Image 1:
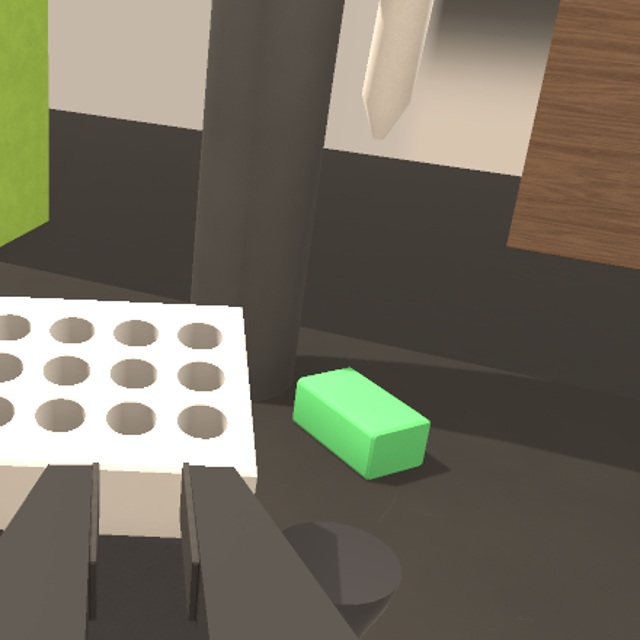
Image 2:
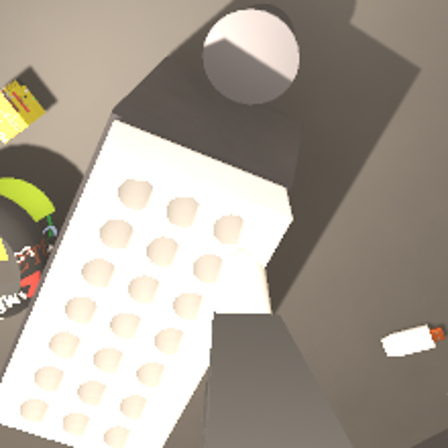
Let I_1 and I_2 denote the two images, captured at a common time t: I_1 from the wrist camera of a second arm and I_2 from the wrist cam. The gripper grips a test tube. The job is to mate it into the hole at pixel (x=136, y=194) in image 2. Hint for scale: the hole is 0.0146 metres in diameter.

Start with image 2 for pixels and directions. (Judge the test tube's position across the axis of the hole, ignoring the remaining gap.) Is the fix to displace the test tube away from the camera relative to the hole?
Yes

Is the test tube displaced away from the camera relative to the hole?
No

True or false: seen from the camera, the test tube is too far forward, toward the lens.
True

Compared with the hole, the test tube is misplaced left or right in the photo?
Right

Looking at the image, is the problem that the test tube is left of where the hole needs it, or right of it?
It's right of it.
